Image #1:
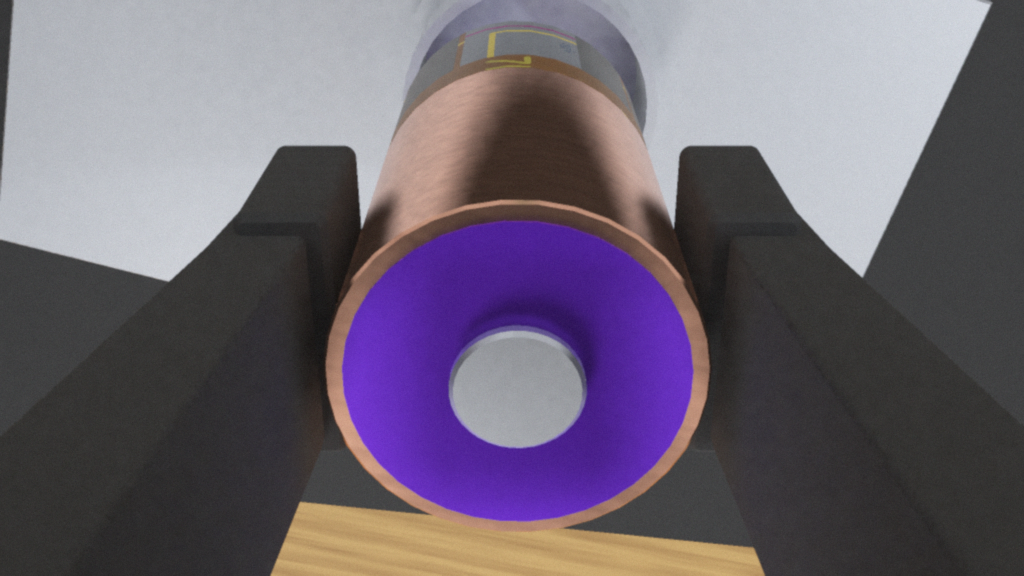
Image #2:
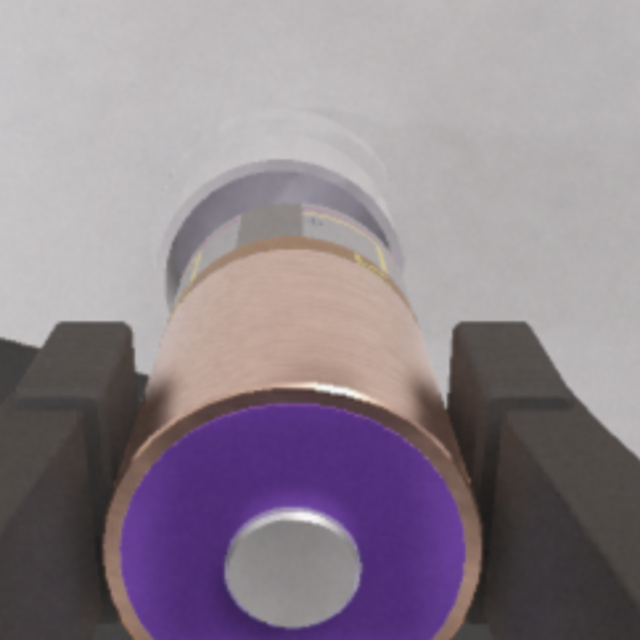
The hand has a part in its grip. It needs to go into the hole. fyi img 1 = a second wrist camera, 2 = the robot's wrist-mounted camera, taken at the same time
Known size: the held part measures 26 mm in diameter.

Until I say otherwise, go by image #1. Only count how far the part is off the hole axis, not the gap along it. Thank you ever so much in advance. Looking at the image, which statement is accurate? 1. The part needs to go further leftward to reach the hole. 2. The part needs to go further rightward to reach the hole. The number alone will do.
2
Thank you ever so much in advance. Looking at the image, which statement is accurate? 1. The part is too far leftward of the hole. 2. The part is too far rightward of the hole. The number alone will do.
1
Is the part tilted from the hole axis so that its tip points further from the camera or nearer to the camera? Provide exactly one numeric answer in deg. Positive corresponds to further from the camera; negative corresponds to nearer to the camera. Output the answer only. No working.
-1
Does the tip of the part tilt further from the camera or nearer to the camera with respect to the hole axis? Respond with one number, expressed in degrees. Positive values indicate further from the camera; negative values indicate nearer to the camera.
-1
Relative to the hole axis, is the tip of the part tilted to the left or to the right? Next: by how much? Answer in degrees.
1 degree left
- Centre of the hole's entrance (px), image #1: (529, 110)
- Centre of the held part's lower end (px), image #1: (517, 139)
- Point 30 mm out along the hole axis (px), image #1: (529, 200)
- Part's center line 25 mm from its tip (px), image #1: (517, 231)
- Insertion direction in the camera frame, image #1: [0.01, -0.44, 0.90]
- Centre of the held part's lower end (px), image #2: (292, 320)
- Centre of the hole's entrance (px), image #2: (280, 288)
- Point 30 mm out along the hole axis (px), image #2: (281, 390)
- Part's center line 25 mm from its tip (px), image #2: (292, 412)
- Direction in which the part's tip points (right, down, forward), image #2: [0.00, -0.45, 0.89]
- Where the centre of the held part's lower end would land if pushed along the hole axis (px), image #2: (291, 287)
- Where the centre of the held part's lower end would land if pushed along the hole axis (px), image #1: (518, 111)
